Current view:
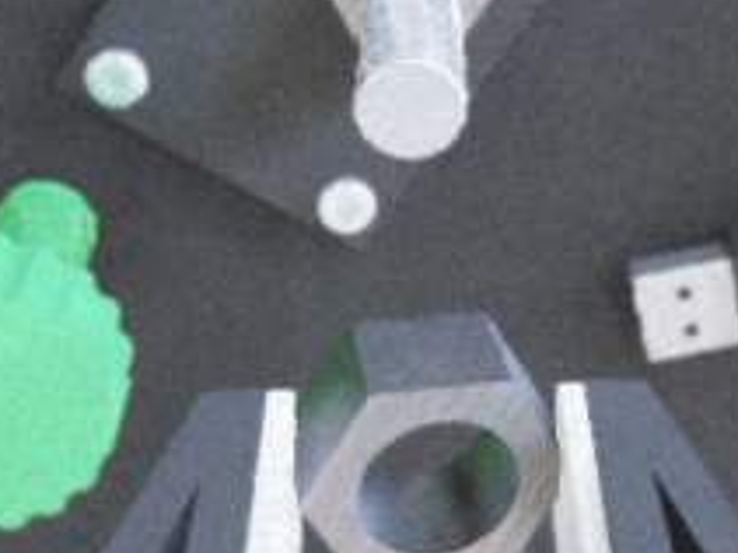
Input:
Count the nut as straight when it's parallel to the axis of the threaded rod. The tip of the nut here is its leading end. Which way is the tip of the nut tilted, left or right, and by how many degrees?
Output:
Left, 11 degrees
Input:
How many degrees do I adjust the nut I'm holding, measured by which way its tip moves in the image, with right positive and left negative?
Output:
11°
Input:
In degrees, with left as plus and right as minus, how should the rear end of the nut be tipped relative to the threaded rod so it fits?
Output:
+11°
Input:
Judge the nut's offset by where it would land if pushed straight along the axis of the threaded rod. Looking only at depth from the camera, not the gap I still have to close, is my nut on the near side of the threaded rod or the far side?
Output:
It's on the far side.
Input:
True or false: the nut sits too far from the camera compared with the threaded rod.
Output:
True
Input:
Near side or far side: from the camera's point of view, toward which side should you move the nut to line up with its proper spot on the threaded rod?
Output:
Near side
